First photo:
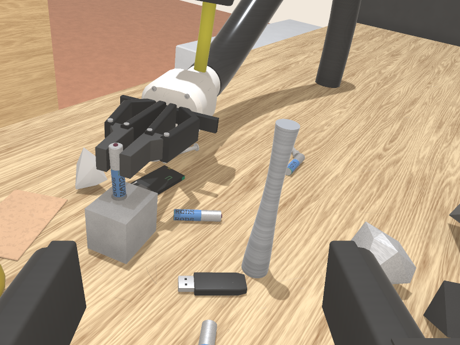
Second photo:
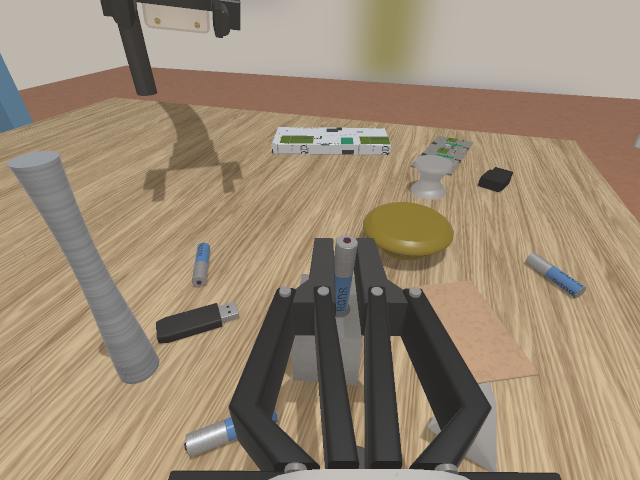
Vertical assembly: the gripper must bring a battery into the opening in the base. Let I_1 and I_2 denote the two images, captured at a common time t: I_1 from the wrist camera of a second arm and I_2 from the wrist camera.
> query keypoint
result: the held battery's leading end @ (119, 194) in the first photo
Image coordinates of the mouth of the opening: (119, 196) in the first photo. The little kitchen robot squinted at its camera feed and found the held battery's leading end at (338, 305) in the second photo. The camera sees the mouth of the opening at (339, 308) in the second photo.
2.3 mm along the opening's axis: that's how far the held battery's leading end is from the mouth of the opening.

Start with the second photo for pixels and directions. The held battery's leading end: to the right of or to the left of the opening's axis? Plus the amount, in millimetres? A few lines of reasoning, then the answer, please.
Tip at (338, 305), opening at (339, 308)
Gap along the axis ≈ 2.3 mm
Pushed straight in, it lands at (338, 308)
Its miss has a component of 0.9 px to the left
Scale that way ≈ 1.81 px/mm
Offset = 0.9 / 1.81 = 0.5 mm
Answer: 0.5 mm left
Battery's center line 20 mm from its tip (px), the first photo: (117, 172)
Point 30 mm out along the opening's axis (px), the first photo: (118, 164)
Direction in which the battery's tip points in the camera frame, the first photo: [-0.06, 0.86, 0.50]
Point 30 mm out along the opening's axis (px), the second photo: (340, 267)
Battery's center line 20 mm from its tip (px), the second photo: (341, 278)
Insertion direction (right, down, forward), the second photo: [0.00, 0.81, 0.58]
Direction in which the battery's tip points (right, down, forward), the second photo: [-0.06, 0.80, 0.59]
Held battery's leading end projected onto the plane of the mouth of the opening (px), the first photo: (119, 196)
